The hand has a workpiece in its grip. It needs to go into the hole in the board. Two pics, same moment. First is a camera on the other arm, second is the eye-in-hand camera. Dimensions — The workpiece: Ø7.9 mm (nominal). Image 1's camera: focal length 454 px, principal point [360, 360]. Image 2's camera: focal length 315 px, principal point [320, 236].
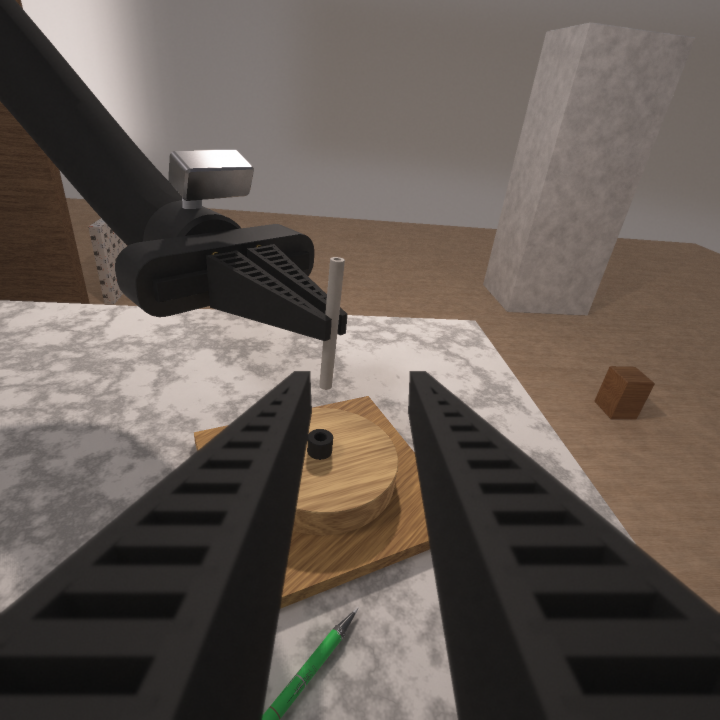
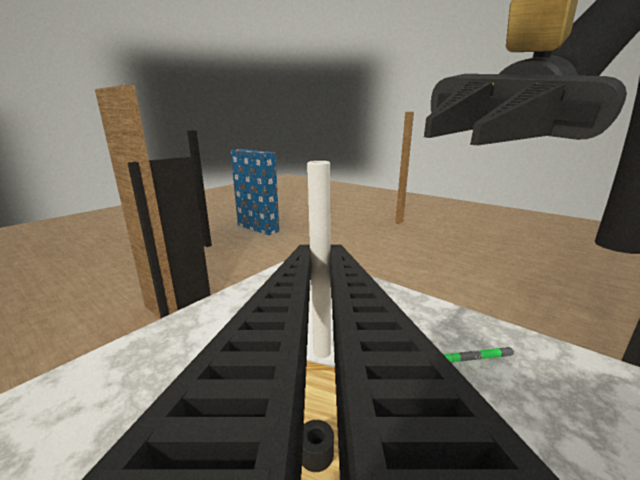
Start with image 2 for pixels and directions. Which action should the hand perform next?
Shift the workpiece 2.9 mm left and 4.5 mm to the near side. Then push it straight in.

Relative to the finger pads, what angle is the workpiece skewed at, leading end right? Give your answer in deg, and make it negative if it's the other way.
+1

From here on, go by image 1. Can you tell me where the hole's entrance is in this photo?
[320, 436]

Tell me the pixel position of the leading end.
[325, 386]

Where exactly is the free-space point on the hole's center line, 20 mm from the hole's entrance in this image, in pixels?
[322, 413]

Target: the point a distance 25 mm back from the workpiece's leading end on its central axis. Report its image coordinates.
[328, 351]

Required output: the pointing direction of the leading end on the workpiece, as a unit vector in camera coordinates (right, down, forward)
[-0.12, 0.85, 0.51]

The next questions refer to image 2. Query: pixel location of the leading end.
[322, 352]

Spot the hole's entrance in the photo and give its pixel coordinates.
[316, 435]

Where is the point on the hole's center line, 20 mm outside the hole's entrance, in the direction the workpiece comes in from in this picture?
[315, 404]

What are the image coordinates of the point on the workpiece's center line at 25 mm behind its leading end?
[321, 303]

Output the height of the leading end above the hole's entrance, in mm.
45.8

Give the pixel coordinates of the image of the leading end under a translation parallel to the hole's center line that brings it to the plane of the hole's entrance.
[322, 426]

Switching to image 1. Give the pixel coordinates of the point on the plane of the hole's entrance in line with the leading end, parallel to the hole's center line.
[321, 441]

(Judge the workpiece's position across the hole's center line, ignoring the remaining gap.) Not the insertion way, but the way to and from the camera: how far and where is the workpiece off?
5.3 mm too close to the camera

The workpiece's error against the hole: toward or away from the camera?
Toward

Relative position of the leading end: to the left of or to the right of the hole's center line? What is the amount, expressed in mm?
1.0 mm right

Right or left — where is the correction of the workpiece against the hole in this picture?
Left
